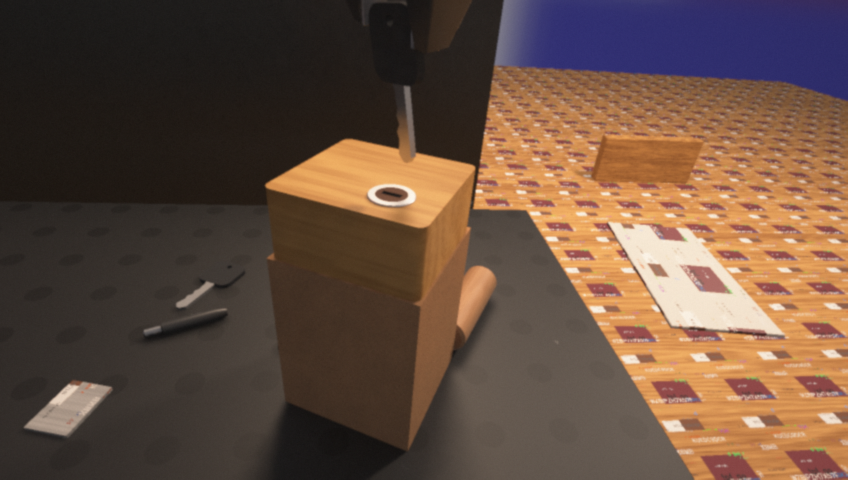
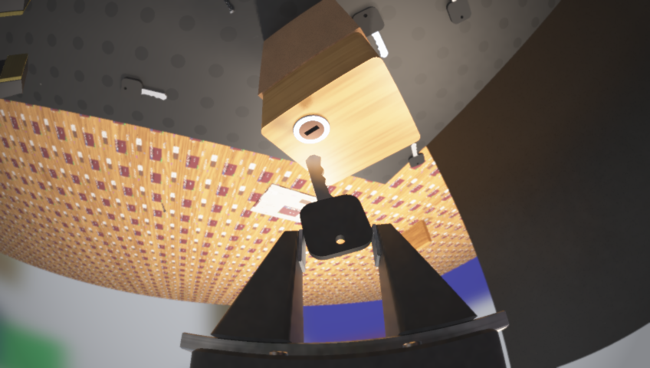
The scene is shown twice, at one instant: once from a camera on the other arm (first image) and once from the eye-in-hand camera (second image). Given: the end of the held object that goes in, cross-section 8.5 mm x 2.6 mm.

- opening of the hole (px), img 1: (391, 194)
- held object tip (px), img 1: (407, 161)
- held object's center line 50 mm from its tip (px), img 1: (394, 29)
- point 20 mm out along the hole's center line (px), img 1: (393, 149)
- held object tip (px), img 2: (312, 156)
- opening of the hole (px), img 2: (311, 130)
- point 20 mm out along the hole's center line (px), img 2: (316, 156)
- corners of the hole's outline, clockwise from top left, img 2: (303, 132), (316, 124), (319, 128), (306, 135)
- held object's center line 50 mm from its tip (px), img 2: (338, 234)
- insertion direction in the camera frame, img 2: [-0.15, -0.79, 0.59]
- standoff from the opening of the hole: 14.2 mm
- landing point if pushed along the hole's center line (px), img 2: (309, 138)
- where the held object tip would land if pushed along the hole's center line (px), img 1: (406, 192)
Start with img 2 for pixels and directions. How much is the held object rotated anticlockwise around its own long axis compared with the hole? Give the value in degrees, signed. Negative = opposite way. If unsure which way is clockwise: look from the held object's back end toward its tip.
-29
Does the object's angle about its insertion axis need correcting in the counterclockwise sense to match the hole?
Yes.
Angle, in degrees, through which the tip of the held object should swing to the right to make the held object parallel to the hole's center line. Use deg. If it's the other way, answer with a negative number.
6
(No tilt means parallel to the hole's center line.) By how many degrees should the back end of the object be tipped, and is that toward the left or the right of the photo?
6°, toward the left.
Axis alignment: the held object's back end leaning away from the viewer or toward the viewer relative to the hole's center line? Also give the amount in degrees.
toward, 6 deg
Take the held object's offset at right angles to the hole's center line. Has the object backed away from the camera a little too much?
Yes
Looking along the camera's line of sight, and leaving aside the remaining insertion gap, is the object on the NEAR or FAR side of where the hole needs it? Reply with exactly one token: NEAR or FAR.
FAR
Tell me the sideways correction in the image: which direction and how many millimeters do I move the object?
Right, 2.1 mm
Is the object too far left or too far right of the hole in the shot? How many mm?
Left, 2.1 mm
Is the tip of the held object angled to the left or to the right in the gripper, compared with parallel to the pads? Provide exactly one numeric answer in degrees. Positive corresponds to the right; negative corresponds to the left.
-12
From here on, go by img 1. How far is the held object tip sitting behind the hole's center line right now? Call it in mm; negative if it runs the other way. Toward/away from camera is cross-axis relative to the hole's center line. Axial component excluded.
2.2
